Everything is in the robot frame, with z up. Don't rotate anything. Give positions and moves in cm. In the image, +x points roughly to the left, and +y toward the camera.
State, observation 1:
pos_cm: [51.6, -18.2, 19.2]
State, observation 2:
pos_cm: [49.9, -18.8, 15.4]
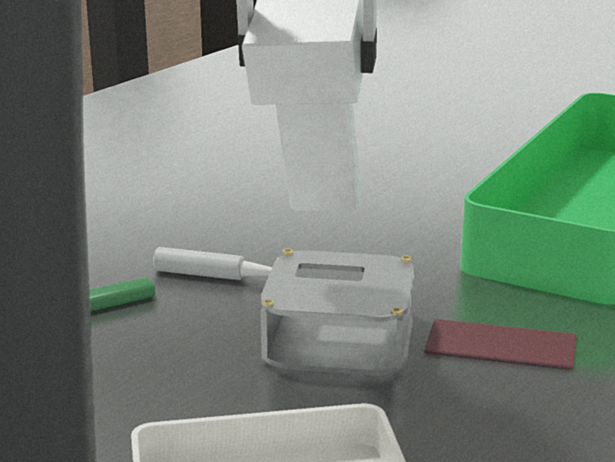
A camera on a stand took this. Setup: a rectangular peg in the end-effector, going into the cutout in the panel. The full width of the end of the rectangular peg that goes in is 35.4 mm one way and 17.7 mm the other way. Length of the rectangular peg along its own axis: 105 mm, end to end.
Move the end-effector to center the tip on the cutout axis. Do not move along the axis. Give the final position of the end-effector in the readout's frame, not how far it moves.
[49.6, -19.2, 15.4]
